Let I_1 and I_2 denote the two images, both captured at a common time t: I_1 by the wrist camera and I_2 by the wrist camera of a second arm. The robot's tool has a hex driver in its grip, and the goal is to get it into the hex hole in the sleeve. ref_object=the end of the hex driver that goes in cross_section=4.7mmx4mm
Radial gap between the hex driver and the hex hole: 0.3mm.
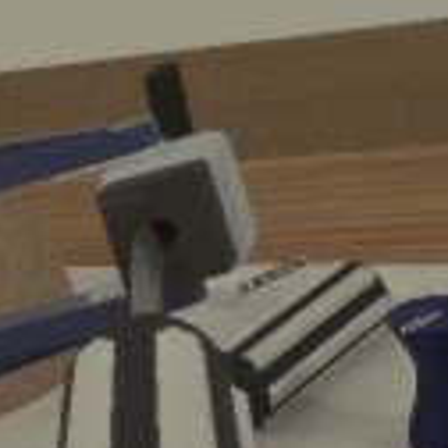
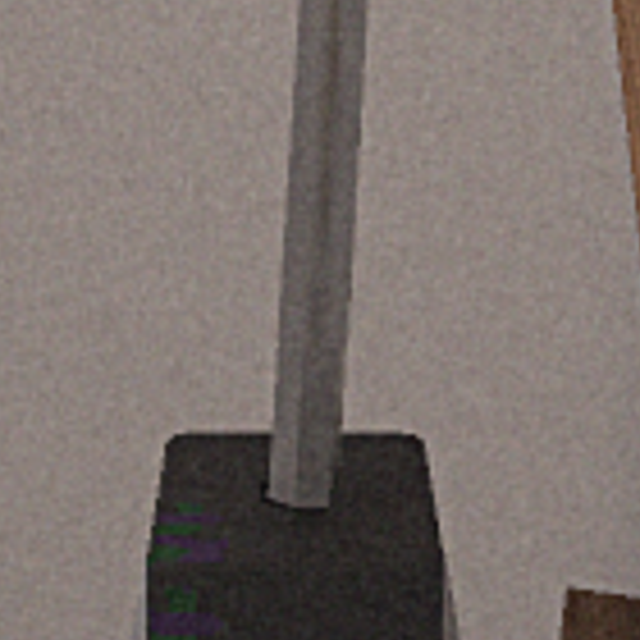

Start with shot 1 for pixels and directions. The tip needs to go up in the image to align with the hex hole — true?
yes
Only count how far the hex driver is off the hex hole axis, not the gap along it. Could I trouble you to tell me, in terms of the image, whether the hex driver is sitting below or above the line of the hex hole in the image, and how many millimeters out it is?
Below, 1.4 mm
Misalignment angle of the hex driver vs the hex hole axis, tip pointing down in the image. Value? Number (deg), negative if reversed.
0
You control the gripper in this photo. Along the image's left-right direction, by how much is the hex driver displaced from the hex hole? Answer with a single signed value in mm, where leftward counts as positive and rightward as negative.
+2.8 mm
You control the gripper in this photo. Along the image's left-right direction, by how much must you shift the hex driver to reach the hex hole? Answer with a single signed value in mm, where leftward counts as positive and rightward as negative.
-2.8 mm
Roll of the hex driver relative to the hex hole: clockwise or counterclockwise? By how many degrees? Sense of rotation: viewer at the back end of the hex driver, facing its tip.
Can't tell exactly from this view: somewhere between 32° clockwise and 4° clockwise. I'd look again from closer, or from another side.
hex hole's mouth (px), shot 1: (163, 232)
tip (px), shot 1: (145, 241)
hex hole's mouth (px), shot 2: (295, 492)
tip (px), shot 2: (302, 502)
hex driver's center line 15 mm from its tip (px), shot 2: (317, 261)
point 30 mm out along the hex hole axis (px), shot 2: (295, 41)
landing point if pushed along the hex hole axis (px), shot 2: (302, 514)
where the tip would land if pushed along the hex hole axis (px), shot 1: (146, 239)
